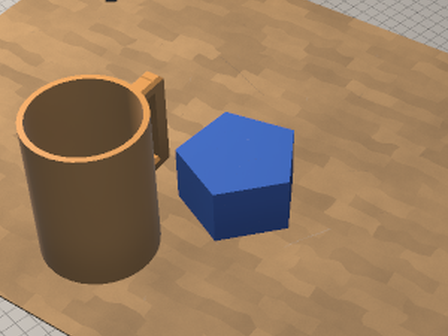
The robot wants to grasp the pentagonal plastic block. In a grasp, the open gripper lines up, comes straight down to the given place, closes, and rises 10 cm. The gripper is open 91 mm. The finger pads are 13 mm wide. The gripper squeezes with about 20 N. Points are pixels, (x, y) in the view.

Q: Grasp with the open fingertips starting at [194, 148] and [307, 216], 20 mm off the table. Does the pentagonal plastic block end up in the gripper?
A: Yes.
